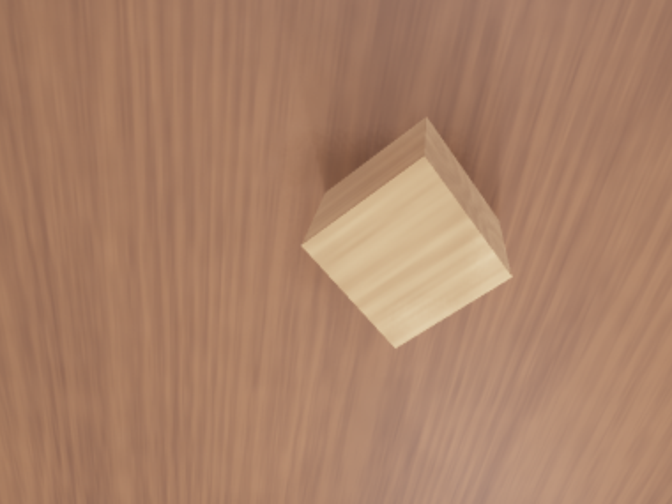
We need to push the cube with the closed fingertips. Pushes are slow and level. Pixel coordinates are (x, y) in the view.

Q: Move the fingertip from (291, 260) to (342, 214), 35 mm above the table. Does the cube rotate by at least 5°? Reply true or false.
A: true
